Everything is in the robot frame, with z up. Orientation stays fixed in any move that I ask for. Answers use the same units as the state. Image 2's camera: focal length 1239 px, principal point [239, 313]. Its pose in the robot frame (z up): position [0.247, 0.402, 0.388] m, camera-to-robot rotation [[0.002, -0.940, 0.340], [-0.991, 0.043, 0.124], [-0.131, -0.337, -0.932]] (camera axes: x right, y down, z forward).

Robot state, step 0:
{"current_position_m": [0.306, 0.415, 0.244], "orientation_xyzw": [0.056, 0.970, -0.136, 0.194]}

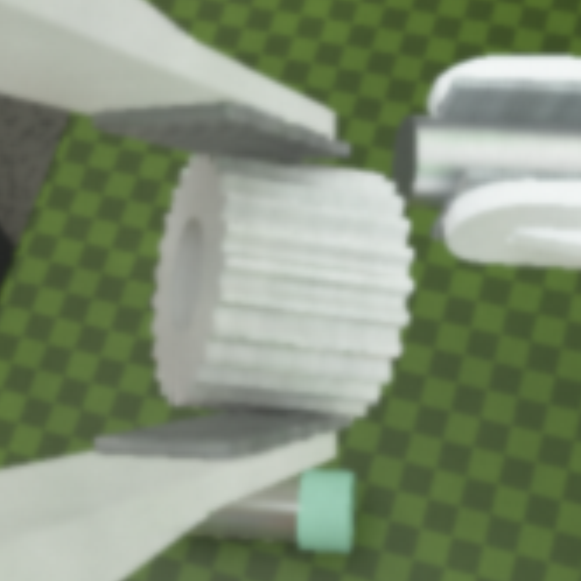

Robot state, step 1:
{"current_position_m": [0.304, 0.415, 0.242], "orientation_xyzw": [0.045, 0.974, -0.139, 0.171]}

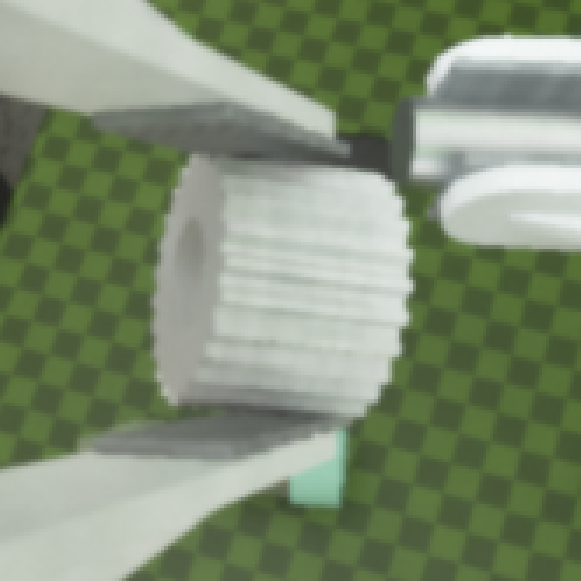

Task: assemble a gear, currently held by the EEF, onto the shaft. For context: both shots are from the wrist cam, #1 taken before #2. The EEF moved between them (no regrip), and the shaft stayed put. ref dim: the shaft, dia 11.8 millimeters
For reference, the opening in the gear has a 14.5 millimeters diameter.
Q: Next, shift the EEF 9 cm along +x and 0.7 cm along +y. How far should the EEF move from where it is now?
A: [0.090, 0.007, 0.000]

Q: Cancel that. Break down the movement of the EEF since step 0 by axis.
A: [-0.002, 0.000, -0.002]
